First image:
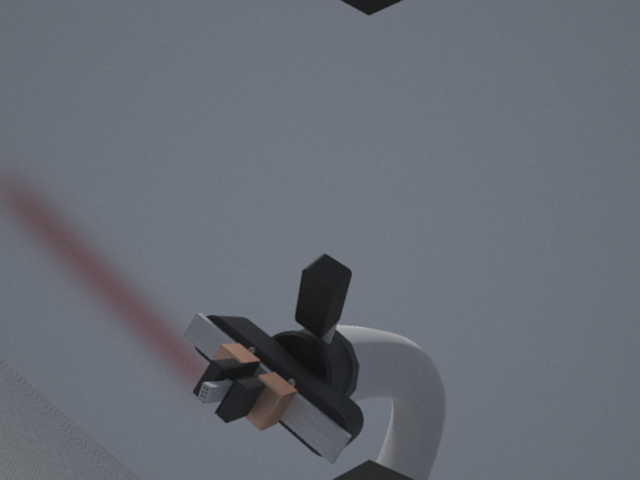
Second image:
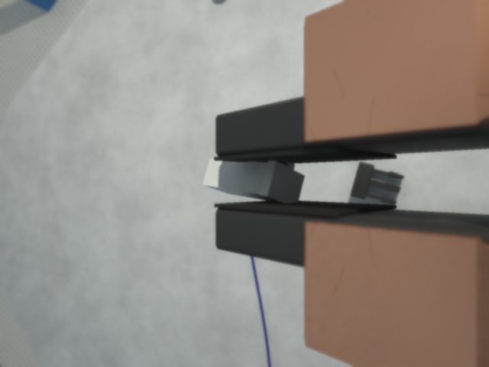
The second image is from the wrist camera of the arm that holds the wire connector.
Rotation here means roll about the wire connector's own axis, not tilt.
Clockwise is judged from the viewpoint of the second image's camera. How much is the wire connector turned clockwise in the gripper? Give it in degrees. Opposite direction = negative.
16
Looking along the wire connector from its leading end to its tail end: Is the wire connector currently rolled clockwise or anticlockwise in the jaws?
anticlockwise
